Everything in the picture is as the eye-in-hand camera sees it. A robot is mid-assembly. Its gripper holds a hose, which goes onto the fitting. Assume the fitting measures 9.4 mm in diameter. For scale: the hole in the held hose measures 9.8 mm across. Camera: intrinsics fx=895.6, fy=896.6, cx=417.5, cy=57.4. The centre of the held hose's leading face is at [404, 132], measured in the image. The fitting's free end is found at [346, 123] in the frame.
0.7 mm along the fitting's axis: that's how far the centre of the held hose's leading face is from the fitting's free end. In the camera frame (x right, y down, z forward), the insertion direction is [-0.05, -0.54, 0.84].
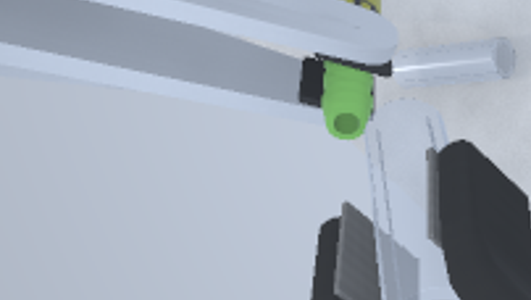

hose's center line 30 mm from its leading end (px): [425, 247]
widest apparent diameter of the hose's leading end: 81 px
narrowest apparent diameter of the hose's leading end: 67 px
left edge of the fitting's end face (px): [325, 124]
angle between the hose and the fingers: 8°
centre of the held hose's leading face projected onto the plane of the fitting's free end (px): [404, 129]
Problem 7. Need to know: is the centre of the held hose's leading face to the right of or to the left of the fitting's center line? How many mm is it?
right, 10.1 mm
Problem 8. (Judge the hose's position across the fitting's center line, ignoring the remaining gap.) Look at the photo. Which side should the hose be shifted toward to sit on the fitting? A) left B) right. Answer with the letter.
A
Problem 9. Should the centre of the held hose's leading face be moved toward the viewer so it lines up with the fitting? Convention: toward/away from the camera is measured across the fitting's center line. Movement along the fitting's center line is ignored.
yes
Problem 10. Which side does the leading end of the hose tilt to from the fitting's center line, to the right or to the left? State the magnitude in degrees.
left, 4°
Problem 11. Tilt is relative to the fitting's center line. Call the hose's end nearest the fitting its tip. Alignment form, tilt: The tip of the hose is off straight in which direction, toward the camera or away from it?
The tip is off straight by 3° away from the camera.
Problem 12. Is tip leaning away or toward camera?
away
